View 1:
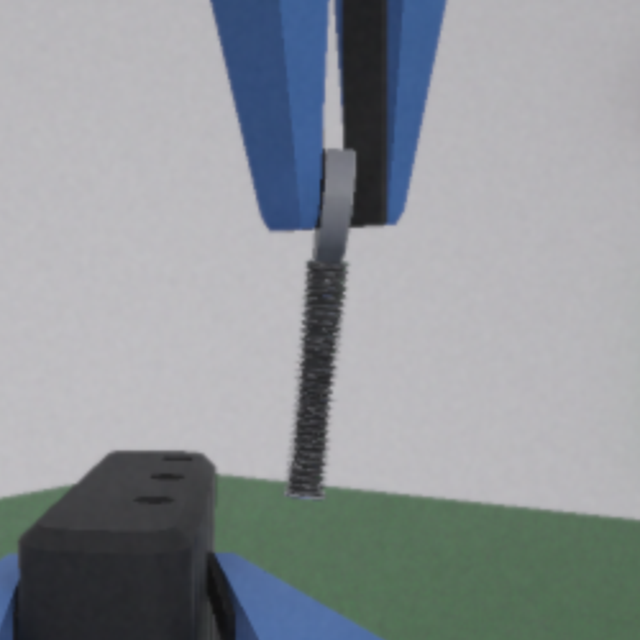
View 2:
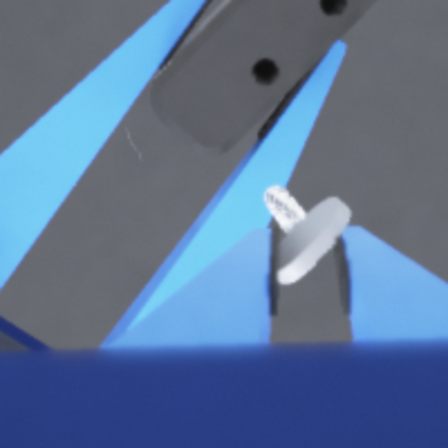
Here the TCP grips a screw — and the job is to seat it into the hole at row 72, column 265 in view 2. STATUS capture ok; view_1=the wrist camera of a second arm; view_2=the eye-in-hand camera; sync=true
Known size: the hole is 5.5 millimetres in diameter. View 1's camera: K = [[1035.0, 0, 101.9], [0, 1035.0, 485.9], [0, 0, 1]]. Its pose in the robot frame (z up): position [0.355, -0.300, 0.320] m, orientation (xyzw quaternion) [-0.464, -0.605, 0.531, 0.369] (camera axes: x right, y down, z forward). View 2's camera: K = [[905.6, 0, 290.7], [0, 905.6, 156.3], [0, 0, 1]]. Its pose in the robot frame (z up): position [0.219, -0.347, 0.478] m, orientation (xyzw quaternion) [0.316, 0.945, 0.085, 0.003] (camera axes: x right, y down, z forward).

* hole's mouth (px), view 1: [154, 500]
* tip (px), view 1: [304, 497]
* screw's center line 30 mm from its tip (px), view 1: [330, 231]
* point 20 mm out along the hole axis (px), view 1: [155, 348]
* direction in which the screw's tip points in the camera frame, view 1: [-0.08, 0.99, 0.10]
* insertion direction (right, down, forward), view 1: [0.00, 0.99, 0.17]
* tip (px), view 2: [276, 197]
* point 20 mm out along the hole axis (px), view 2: [271, 83]
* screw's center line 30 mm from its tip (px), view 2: [306, 236]
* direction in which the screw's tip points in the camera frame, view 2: [-0.19, -0.18, 0.97]
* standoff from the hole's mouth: 3.9 mm
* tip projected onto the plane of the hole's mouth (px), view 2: [274, 192]
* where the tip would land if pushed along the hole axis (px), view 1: [303, 530]
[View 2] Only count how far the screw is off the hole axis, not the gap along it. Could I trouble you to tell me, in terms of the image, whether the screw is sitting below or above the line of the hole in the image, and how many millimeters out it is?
Below, 25.0 mm
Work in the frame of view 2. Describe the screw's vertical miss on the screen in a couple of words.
Too far down
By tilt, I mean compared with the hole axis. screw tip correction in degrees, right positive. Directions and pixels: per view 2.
6
